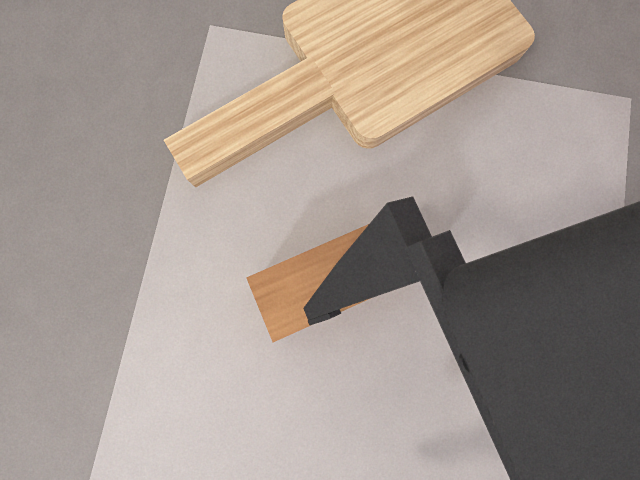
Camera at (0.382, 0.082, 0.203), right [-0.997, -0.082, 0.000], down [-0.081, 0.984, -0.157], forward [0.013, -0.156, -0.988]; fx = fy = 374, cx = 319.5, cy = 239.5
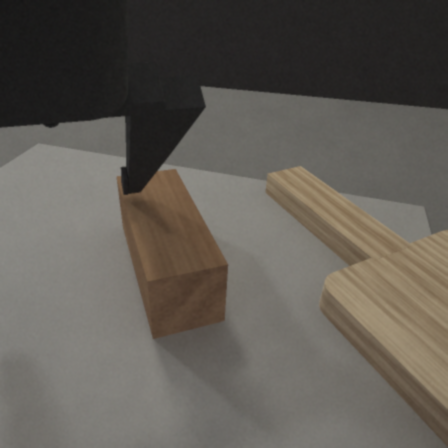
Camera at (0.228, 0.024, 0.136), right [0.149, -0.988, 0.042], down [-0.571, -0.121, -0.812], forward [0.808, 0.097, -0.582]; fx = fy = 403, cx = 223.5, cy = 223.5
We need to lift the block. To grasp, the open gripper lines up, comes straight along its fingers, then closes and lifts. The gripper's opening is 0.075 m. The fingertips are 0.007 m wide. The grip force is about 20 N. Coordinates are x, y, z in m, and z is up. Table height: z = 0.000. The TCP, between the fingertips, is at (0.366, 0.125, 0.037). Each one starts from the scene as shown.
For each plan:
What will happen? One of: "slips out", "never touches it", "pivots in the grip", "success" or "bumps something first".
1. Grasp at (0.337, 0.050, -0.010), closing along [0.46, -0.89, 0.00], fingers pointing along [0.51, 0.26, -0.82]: bumps something first
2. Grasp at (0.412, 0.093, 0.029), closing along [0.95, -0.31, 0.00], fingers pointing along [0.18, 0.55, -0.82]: slips out
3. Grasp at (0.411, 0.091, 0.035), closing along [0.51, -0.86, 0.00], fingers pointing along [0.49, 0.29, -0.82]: never touches it
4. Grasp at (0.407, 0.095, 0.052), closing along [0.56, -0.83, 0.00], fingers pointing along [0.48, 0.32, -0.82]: never touches it
